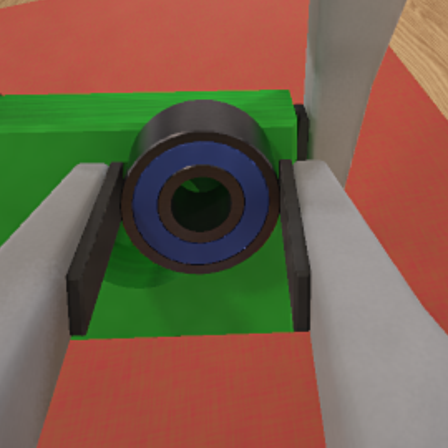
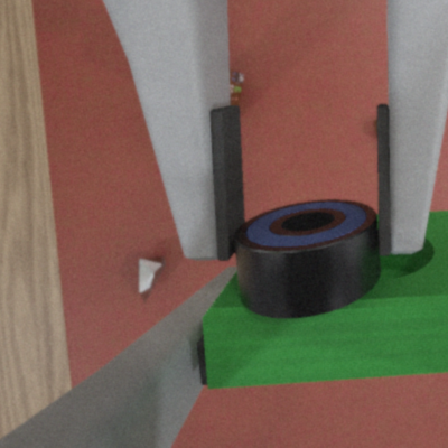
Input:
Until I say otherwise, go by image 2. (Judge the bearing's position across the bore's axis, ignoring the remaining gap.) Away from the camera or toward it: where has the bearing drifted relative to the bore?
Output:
Toward it

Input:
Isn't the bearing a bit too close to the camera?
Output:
Yes

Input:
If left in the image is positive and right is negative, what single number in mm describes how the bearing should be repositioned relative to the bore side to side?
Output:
-14.7 mm

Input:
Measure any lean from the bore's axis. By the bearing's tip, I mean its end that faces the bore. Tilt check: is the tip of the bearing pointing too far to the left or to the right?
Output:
right

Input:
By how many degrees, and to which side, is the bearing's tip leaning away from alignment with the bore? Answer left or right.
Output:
2.1 degrees, right
